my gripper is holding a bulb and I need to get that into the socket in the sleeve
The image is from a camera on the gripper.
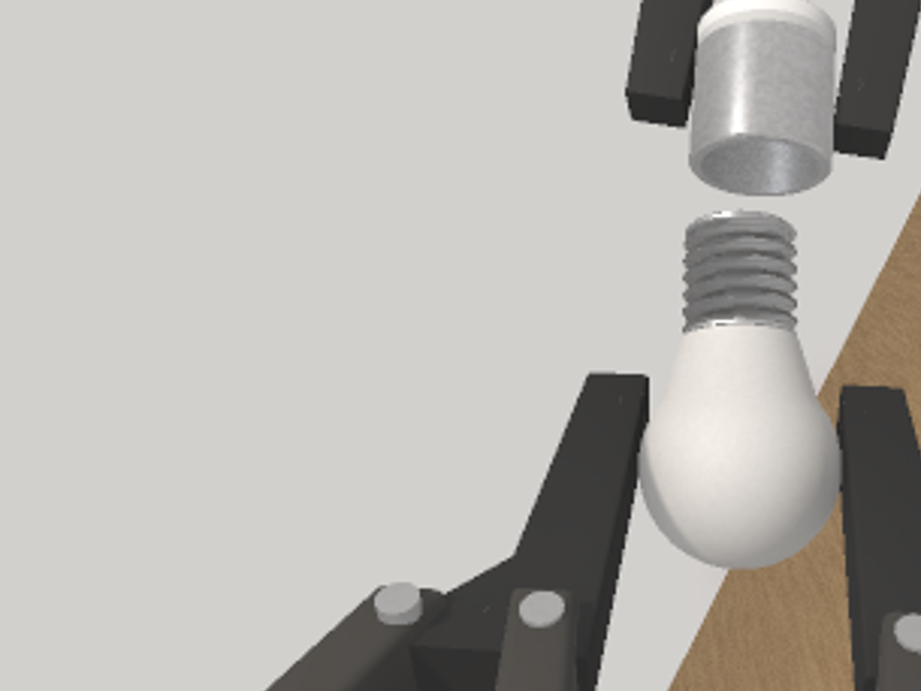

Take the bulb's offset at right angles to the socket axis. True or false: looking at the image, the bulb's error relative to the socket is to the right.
False

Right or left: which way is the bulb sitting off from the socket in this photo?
left

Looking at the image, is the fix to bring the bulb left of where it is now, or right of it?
The fix is to bring it right.

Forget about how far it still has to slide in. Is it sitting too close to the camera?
No

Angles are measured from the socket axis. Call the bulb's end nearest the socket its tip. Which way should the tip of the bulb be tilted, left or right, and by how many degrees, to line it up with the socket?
Right, 3 degrees

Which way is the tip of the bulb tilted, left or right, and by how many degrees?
Left, 3 degrees
